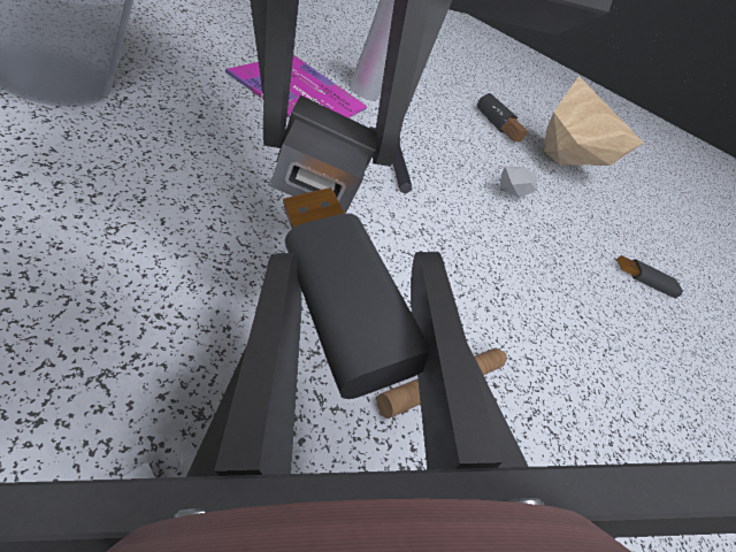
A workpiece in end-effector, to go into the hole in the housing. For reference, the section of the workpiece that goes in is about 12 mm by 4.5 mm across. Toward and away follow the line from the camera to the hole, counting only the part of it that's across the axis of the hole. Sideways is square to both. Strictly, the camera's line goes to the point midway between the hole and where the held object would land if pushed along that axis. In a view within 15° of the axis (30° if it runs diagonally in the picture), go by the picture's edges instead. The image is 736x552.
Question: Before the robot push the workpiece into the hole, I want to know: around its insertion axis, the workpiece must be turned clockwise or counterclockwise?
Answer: Clockwise
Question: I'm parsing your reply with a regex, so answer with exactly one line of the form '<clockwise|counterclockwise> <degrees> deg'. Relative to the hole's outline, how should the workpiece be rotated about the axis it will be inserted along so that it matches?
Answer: clockwise 24 deg
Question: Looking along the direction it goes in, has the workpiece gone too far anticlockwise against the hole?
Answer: Yes
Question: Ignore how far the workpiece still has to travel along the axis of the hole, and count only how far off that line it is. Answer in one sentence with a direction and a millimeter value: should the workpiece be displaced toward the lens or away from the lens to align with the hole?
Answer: It should be displaced 2.2 mm toward the lens.
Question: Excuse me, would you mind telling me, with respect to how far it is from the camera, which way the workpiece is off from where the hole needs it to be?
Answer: Too far from the camera
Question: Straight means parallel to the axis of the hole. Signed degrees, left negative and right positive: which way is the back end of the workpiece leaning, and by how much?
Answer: +27°
